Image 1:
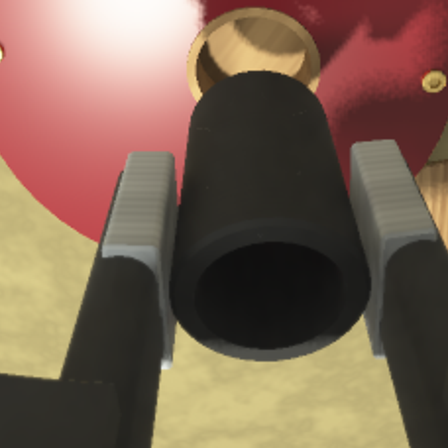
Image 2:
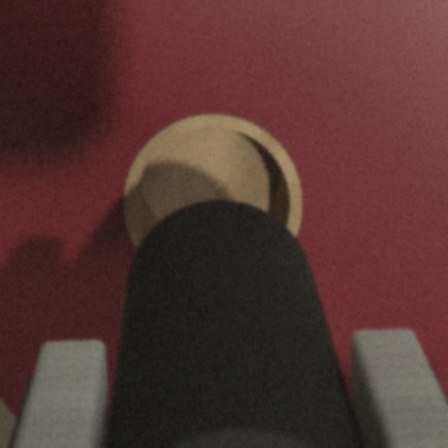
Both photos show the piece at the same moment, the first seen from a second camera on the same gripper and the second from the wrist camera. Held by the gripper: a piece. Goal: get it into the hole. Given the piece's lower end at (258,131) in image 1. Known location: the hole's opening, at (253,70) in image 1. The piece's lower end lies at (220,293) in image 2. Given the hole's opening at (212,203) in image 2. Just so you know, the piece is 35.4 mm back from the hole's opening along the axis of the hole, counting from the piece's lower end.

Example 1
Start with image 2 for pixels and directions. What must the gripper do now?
It's lined up and straight, so slide it straight in.
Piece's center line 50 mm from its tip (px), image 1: (268,272)
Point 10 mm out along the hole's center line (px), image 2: (214,225)
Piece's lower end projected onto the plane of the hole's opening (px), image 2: (212,203)
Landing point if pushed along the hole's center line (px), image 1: (253,70)
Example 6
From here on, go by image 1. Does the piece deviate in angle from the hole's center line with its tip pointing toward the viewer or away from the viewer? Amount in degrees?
0°
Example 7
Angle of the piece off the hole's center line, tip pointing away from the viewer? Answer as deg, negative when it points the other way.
0
